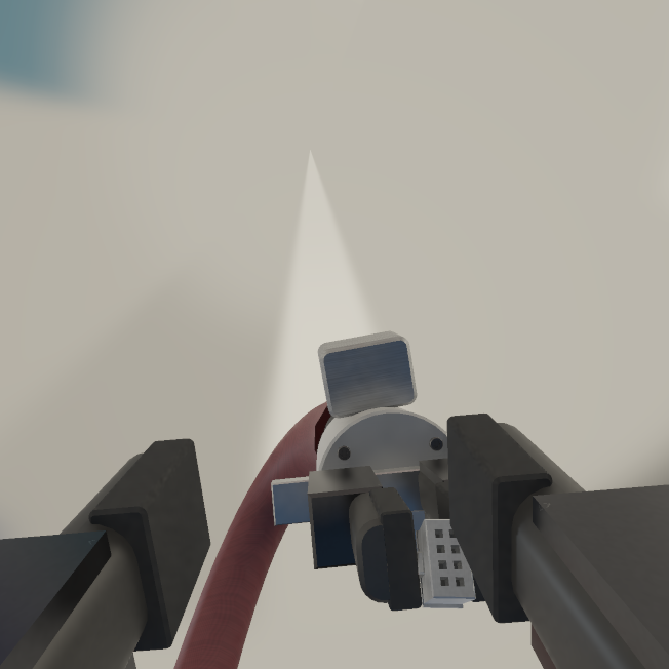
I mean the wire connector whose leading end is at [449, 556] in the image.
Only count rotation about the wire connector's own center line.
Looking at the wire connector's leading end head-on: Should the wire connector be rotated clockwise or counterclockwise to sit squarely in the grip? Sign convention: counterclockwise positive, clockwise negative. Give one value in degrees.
6

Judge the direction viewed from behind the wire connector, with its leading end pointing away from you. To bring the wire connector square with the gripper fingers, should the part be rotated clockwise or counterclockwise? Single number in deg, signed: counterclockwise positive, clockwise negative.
-6

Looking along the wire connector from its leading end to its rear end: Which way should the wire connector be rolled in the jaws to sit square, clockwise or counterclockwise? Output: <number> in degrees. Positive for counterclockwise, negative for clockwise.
6

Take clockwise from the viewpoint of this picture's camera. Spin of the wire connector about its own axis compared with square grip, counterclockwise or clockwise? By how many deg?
6 degrees clockwise
